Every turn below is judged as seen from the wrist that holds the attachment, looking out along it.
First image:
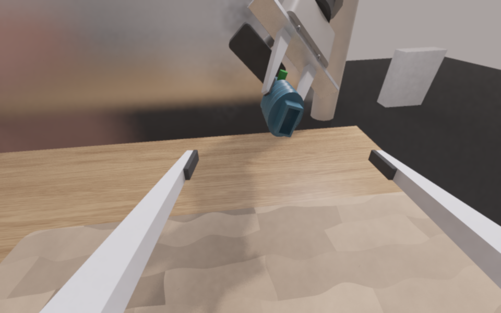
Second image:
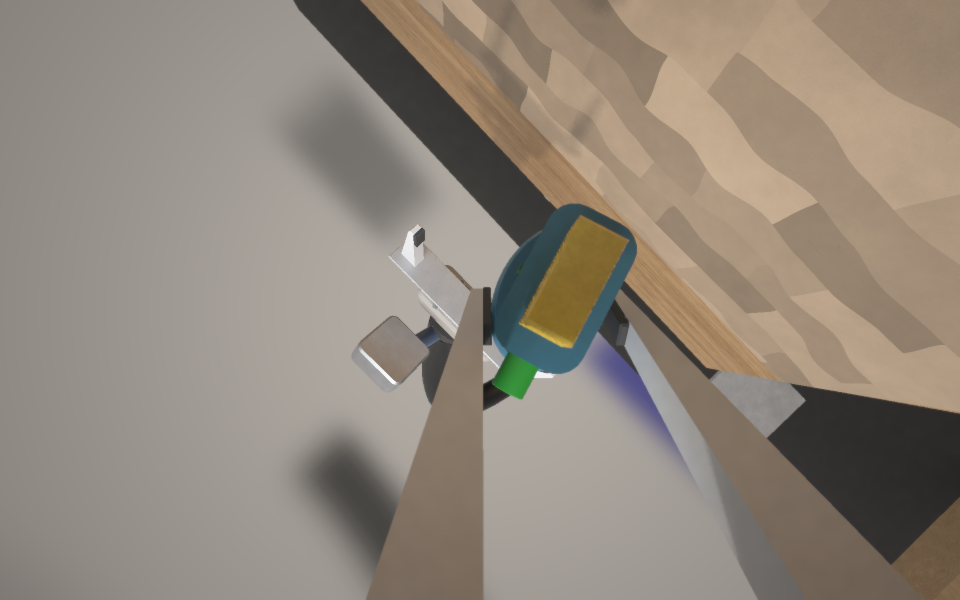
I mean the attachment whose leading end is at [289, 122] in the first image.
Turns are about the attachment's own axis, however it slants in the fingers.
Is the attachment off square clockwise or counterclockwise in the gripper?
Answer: clockwise
